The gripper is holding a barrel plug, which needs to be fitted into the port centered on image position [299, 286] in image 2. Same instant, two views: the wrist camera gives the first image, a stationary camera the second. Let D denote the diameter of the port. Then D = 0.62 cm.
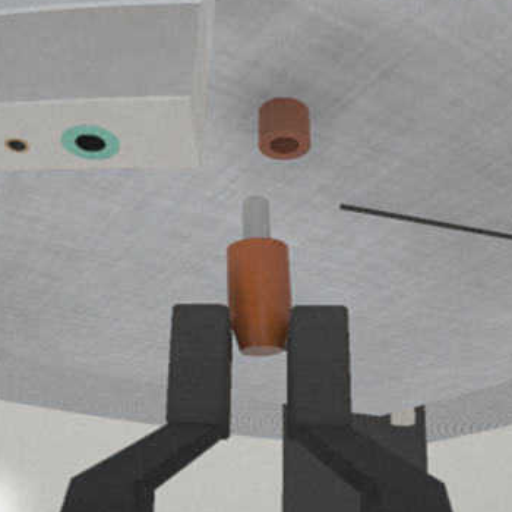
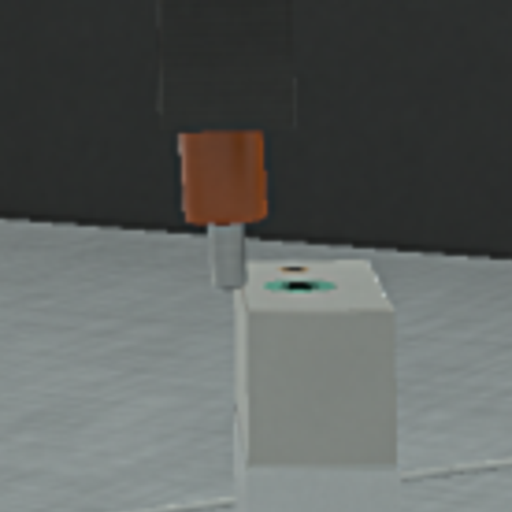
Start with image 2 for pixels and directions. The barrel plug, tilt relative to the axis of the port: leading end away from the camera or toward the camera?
away
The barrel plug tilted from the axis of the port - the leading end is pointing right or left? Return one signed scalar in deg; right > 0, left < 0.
2
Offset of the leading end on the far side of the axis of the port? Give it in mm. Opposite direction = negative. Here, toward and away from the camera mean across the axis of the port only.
-32.6
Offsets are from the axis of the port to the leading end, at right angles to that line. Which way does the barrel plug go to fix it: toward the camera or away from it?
Away from the camera, 32.6 mm.
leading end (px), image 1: [255, 199]
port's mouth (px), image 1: [90, 143]
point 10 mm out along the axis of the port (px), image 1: [83, 187]
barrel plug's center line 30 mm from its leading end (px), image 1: [261, 345]
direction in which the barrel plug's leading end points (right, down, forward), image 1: [-0.03, -0.93, 0.38]
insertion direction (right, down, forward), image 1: [0.02, -0.91, 0.42]
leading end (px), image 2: [230, 287]
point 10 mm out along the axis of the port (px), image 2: [298, 225]
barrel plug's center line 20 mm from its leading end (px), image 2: [222, 157]
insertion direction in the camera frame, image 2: [0.04, 0.99, 0.11]
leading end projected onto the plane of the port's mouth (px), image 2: [231, 324]
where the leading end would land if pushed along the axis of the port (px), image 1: [255, 176]
